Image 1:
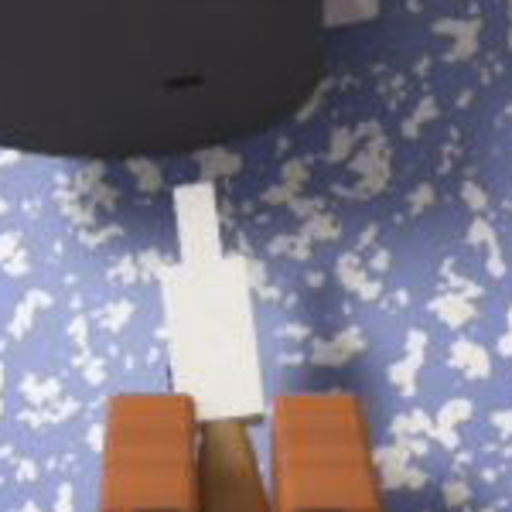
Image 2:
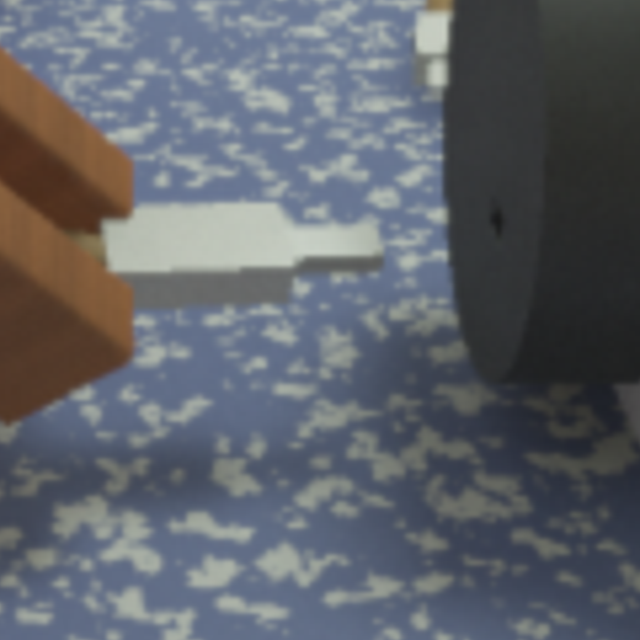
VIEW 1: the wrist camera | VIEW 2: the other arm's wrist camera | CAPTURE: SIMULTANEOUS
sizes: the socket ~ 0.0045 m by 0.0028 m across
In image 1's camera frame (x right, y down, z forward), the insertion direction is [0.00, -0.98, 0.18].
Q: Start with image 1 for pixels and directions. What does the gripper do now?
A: Swing the grasped component's rear end 7° left and 4° away from the camera, pivoting on its tip. Roll it 17° counterclockwise, as seen from its rear end. Move the grasped component 1 mm left and 3 mm toward the camera. Then guide it straight in.
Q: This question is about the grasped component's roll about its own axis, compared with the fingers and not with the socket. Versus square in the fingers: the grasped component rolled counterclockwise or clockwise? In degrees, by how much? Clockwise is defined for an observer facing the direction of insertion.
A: Unclear from this view: probably between 9° clockwise and 32° counterclockwise. I'd look again from closer, or from another side.
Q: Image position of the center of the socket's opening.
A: (183, 84)
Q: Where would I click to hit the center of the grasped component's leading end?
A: (193, 189)
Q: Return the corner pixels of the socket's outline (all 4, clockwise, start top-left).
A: (159, 82), (198, 76), (207, 86), (169, 92)
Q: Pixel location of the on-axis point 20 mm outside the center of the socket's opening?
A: (183, 259)
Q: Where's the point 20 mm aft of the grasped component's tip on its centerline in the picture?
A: (214, 362)
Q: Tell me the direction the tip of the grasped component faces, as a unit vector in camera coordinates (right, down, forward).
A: [-0.11, -0.97, 0.23]
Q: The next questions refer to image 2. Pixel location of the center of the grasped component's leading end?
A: (378, 248)
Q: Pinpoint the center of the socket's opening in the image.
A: (497, 222)
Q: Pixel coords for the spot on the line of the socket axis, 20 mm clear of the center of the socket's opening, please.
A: (288, 221)
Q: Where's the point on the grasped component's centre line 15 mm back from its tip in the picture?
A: (226, 254)
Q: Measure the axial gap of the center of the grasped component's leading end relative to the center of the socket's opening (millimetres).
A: 11
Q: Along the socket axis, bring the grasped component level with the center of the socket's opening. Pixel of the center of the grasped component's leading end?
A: (494, 249)
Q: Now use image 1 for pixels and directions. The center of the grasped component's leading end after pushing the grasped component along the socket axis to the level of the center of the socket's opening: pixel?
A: (193, 94)
